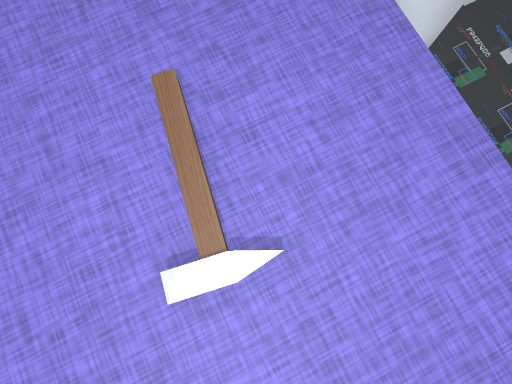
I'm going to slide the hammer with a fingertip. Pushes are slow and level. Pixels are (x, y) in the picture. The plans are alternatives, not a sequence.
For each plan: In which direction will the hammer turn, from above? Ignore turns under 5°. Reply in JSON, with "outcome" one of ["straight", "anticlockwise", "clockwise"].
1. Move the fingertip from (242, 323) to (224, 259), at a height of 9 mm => {"outcome": "anticlockwise"}
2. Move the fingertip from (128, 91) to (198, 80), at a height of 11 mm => {"outcome": "clockwise"}
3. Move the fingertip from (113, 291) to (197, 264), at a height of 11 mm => {"outcome": "straight"}
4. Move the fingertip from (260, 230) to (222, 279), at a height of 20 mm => {"outcome": "clockwise"}
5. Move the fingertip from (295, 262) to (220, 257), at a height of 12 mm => {"outcome": "anticlockwise"}
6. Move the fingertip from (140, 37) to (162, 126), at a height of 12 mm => {"outcome": "straight"}
